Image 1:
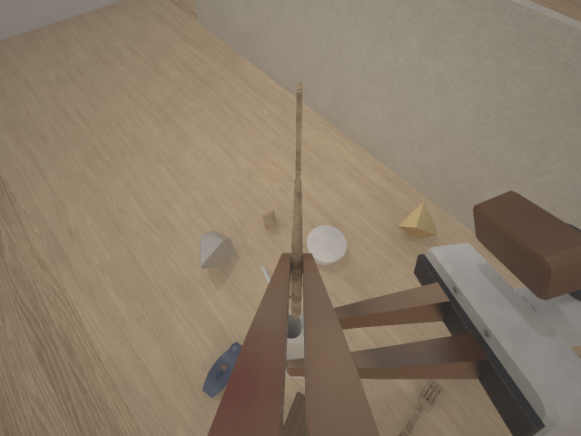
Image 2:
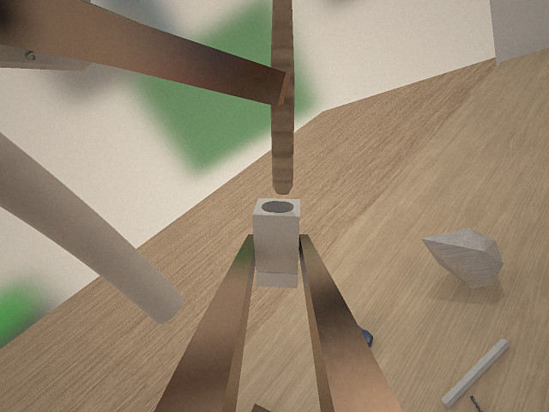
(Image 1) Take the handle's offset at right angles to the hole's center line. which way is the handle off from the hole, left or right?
right

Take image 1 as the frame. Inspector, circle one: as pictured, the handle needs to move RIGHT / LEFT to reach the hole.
Left

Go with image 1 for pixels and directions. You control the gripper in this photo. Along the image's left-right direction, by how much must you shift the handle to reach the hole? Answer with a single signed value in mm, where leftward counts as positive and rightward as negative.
+3 mm

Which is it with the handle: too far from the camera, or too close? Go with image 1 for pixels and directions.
Too far from the camera, 3 mm.

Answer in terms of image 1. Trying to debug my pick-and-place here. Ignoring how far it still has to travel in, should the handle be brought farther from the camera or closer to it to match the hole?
Closer
